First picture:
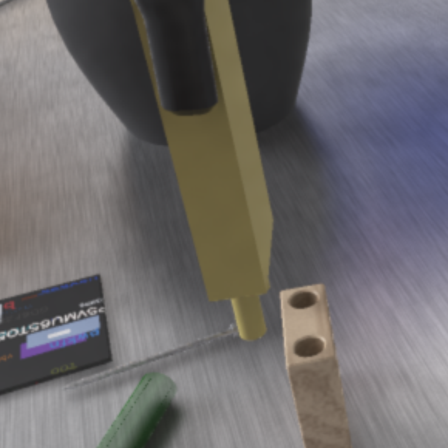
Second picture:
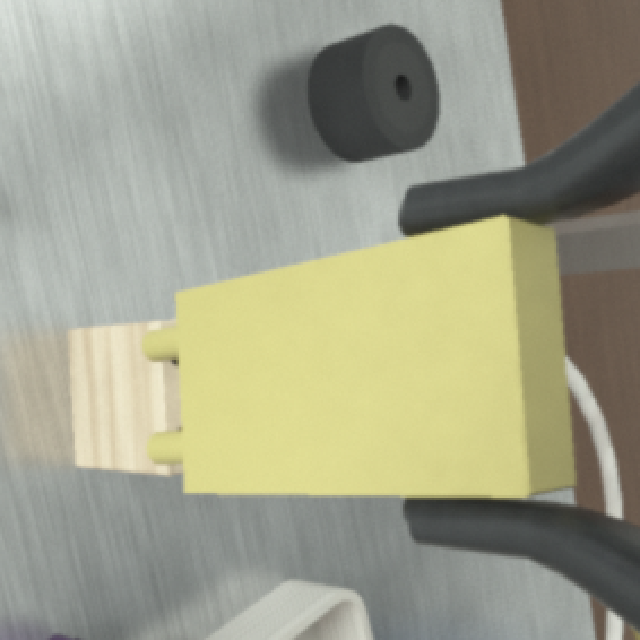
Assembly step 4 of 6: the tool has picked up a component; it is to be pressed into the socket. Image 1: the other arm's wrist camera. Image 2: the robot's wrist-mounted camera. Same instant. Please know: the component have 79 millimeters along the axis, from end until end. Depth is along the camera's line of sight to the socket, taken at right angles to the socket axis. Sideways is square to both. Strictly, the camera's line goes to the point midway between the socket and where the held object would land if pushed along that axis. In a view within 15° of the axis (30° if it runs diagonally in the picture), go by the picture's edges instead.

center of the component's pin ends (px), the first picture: [256, 311]
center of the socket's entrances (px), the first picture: [306, 321]
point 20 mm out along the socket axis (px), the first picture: [292, 253]
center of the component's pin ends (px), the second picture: [155, 397]
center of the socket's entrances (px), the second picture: [185, 396]
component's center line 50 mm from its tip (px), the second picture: [364, 374]
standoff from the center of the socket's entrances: 0.0050 m
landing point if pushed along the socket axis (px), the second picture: [139, 397]
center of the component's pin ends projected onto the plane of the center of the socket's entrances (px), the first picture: [260, 328]
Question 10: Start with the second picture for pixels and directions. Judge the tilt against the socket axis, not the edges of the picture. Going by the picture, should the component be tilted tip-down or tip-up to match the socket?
tip-up
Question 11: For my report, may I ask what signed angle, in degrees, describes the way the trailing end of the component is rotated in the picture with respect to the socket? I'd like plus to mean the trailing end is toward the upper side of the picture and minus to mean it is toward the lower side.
+4°
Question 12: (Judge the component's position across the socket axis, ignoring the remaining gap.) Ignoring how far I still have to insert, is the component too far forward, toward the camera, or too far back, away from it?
It's too far forward.
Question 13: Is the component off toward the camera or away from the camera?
toward the camera
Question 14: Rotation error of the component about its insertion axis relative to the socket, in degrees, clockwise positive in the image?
+4
